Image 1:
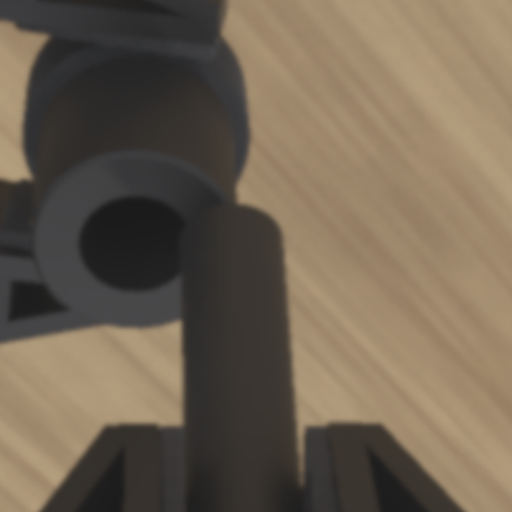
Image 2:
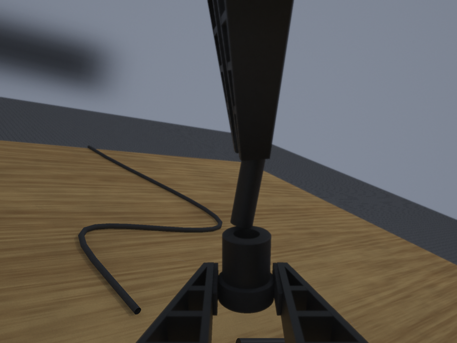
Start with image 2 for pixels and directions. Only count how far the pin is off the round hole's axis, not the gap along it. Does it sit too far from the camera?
Yes.
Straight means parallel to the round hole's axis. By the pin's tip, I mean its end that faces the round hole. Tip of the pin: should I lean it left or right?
Right.
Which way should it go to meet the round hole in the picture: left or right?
Right
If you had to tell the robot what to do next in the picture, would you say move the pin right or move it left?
I'd say move it right.
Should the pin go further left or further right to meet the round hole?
right
